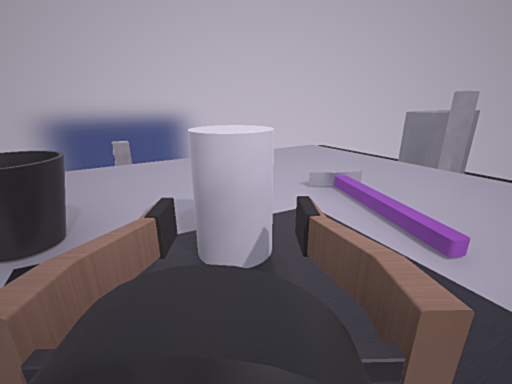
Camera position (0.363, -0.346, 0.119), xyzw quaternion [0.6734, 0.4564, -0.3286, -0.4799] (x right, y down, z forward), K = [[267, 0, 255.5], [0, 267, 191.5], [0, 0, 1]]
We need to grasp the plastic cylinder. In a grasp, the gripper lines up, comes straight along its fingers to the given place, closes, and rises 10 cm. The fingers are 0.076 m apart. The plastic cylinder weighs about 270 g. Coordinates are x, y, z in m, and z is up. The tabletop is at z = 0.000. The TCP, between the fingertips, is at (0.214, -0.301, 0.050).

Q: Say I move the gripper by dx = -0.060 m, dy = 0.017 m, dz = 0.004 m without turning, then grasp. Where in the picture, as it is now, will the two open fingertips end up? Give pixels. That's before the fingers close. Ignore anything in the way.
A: (189, 182) and (278, 181)

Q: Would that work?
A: Yes

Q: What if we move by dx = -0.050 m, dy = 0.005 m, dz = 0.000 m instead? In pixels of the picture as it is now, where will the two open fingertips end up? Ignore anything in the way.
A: (175, 192) and (269, 191)

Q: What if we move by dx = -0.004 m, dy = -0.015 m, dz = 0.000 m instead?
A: (150, 218) and (271, 216)
